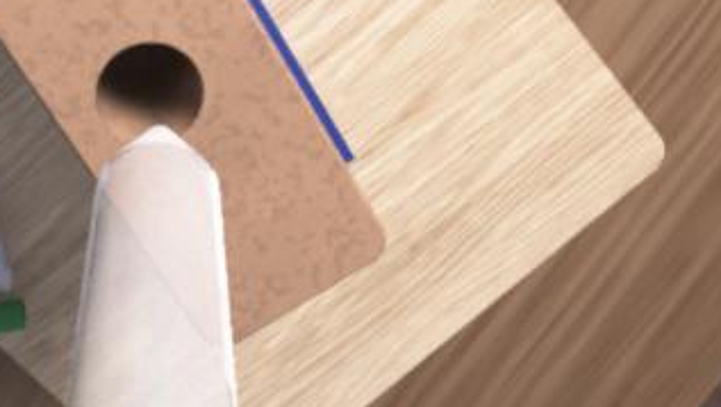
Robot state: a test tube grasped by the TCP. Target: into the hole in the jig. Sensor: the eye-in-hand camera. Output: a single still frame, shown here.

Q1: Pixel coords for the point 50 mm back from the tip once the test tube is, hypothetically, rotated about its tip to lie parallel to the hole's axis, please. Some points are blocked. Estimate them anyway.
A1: (192, 275)
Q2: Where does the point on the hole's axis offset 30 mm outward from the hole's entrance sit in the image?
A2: (163, 148)
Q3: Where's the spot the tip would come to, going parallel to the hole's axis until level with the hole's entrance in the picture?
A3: (148, 93)
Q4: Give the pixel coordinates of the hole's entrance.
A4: (149, 94)
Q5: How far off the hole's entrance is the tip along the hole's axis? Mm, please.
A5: 25.3 mm
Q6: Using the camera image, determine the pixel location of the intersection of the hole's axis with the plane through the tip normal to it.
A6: (160, 138)
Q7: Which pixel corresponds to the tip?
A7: (158, 137)
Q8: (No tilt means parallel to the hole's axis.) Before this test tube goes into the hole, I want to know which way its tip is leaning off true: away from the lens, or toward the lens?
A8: Toward the lens
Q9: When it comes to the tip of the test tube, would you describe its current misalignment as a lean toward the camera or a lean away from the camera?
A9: Toward
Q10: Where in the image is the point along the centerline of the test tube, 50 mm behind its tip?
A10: (153, 320)
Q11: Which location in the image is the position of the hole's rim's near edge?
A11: (137, 43)
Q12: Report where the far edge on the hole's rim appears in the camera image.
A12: (161, 144)
